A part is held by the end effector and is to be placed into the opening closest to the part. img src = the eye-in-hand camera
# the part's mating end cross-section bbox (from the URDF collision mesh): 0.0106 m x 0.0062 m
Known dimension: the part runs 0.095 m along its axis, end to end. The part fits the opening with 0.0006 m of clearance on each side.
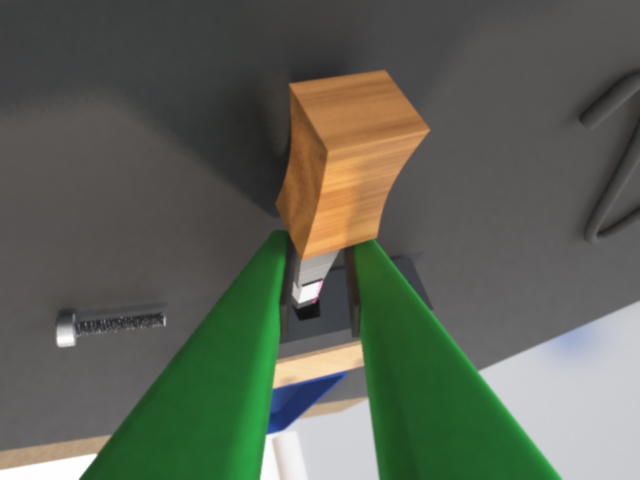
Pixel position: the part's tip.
(302,301)
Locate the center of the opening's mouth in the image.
(307,310)
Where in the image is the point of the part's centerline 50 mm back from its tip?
(323,230)
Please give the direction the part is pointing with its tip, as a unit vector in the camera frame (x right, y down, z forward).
[-0.16, 0.54, 0.83]
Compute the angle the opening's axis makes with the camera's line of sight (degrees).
24.8 degrees
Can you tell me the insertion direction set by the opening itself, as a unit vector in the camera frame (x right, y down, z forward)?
[-0.16, 0.54, 0.83]
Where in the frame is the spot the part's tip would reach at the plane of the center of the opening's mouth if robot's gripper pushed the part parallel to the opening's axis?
(299,309)
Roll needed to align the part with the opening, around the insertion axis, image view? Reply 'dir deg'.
cw 8.0
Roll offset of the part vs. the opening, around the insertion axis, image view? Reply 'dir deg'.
ccw 8.0
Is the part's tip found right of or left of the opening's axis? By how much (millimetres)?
Left, 3.1 mm
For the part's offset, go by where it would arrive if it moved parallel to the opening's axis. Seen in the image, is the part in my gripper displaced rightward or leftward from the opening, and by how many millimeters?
Leftward, 3.1 mm
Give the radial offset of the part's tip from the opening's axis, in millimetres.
3.1 mm
